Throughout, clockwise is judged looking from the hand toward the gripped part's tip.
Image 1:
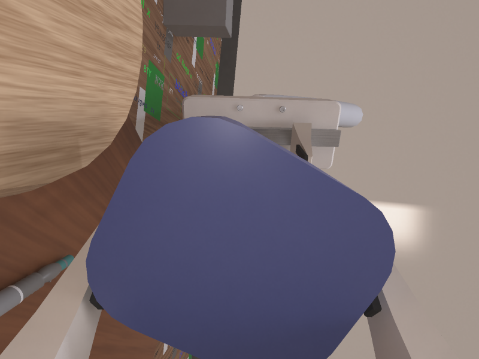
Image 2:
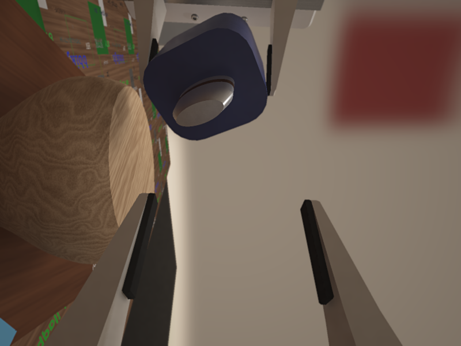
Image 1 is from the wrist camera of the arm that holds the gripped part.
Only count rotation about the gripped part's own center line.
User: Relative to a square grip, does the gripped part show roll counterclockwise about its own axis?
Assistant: No
